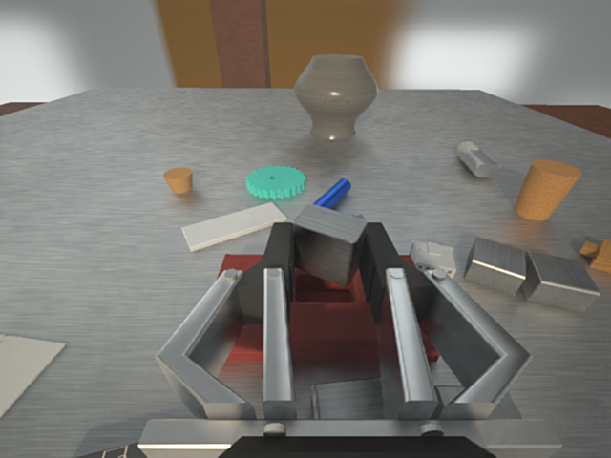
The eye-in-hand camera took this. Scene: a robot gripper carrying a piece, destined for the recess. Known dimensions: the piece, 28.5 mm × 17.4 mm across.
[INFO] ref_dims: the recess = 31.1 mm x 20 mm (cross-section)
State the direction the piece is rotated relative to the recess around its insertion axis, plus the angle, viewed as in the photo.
clockwise, 27°
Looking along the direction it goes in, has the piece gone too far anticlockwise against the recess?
No
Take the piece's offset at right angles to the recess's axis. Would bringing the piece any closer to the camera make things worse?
Yes
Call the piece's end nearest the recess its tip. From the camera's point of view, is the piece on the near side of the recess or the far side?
The near side.
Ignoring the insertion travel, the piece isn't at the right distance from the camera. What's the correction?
Move it farther from the camera.
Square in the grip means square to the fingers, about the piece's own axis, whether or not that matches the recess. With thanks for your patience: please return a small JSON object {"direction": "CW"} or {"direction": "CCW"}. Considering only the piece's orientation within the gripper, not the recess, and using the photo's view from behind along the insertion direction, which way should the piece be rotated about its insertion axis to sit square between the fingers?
{"direction": "CCW"}
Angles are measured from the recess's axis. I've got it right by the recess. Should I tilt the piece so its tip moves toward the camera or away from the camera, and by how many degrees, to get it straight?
Tip toward the camera, 3°
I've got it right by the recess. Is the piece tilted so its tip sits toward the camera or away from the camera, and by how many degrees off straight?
Tip away from the camera, 3°
